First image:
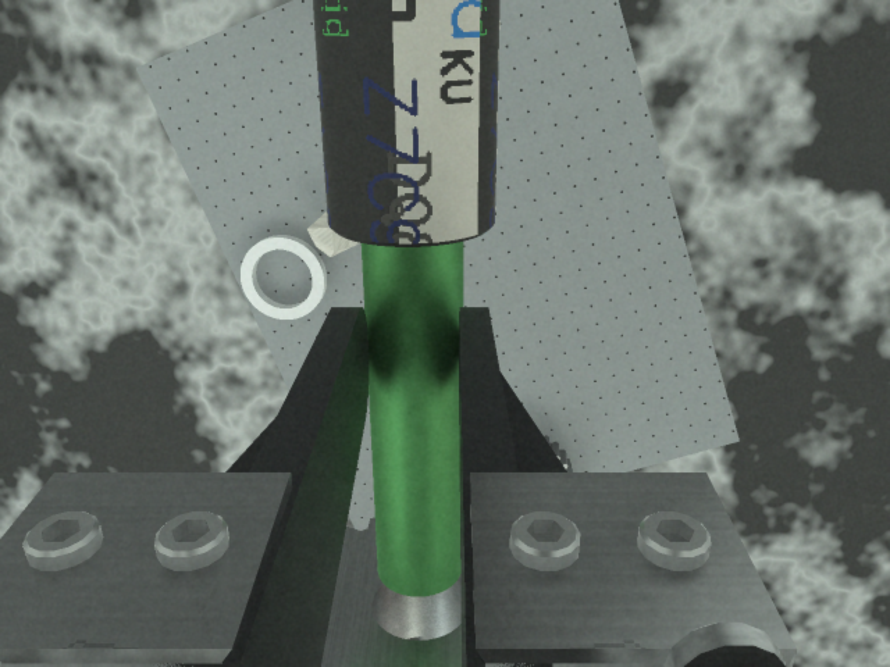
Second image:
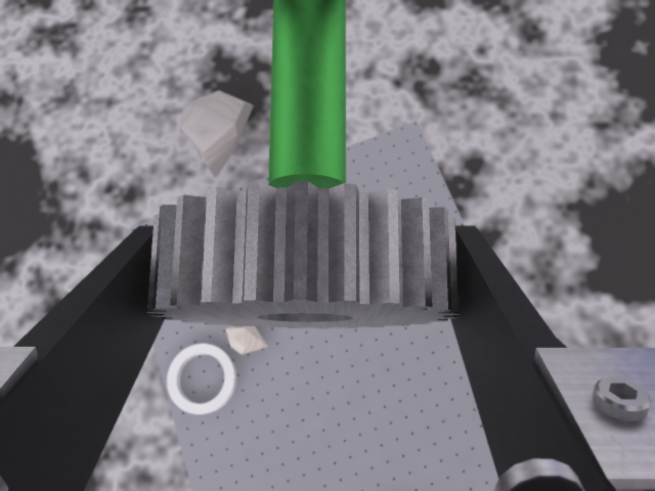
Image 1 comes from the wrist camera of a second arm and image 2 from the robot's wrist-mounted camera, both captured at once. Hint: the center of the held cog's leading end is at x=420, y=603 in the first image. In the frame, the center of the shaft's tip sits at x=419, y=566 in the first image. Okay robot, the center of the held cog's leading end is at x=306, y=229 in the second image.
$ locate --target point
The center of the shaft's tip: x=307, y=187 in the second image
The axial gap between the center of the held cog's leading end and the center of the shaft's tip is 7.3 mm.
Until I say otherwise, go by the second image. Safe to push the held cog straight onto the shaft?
Yes. It's lined up and straight, so slide it straight on.
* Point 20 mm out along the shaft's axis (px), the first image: x=422, y=662
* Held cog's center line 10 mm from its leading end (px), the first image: x=421, y=650
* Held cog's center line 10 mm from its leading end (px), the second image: x=305, y=289
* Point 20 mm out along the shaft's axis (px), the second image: x=305, y=305
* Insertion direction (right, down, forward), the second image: [0.00, -0.98, 0.21]
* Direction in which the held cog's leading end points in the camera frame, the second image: [0.00, -0.98, 0.21]
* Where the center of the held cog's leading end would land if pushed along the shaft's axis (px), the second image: x=307, y=187
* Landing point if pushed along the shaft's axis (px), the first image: x=419, y=566

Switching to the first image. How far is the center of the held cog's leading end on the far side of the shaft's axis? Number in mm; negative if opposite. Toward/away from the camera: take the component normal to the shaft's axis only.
0.0
